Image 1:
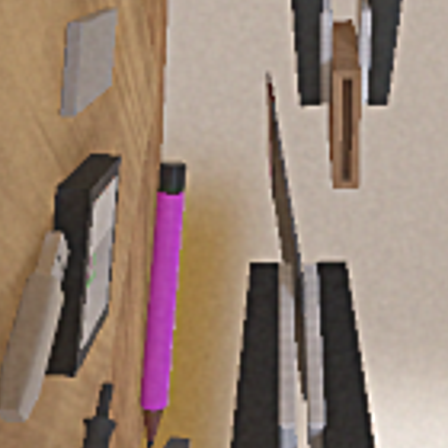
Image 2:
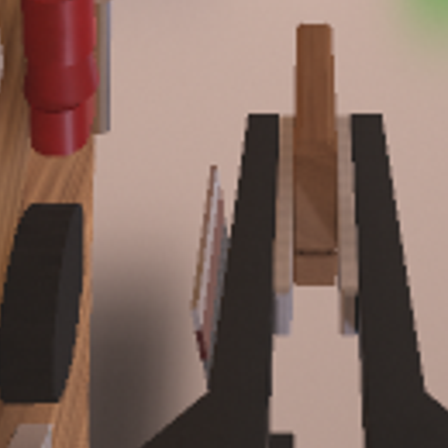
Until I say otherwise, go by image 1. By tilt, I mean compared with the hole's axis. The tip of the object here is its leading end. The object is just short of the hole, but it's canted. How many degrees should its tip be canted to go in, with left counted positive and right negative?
-7°
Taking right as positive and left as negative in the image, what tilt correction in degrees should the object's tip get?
7°
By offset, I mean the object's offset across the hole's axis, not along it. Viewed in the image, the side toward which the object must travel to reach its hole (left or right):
Right
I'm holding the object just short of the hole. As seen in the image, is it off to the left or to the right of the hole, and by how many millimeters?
To the left, 18.0 mm
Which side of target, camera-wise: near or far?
Near.
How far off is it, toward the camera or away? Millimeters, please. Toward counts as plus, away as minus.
+5.2 mm
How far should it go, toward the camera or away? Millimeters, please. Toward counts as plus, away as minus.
-5.2 mm
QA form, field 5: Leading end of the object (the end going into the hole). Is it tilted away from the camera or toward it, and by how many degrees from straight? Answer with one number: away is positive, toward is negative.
-4°
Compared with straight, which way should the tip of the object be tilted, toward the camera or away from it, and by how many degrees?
Away from the camera, 4°
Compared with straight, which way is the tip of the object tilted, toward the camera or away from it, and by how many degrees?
Toward the camera, 4°
